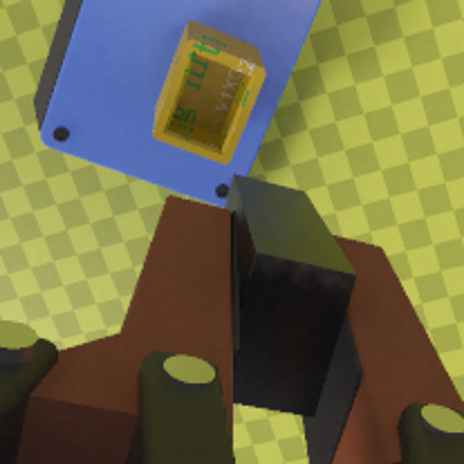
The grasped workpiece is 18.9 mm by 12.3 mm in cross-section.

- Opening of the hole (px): (209, 104)
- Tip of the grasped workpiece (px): (255, 236)
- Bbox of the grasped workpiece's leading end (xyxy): [205, 173, 305, 295]
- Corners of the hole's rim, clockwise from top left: (196, 54), (251, 77), (221, 151), (167, 131)
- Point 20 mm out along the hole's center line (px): (211, 127)
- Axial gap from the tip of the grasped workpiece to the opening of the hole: 89 mm
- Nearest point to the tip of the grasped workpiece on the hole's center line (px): (220, 249)
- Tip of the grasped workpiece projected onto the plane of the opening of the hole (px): (231, 95)
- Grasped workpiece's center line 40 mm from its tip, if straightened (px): (276, 363)

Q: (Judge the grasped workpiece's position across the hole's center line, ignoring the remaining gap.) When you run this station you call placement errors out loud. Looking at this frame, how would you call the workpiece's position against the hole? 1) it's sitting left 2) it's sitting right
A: 2

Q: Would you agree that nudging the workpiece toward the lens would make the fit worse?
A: Yes

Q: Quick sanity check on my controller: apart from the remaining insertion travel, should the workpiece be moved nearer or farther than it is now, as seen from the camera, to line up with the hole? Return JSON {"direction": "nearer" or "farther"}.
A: {"direction": "farther"}

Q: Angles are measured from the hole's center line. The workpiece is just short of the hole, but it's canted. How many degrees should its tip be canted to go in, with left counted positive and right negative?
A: -2°

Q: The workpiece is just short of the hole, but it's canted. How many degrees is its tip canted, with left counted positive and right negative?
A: +2°

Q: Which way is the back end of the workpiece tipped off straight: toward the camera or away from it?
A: The back end is tipped toward the camera.

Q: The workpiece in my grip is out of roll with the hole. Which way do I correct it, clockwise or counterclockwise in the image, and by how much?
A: Clockwise, by 7°.

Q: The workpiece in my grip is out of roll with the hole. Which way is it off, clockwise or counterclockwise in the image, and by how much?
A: Counterclockwise, by 7°.
